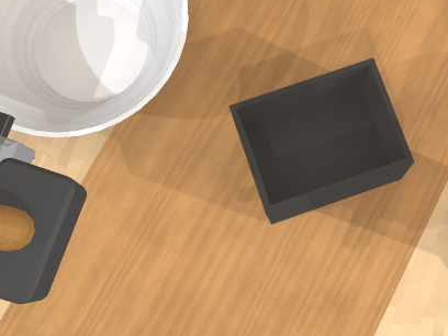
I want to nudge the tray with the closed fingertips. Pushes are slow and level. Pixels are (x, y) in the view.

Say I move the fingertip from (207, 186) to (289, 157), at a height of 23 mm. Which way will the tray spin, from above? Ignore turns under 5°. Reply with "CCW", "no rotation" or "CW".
no rotation
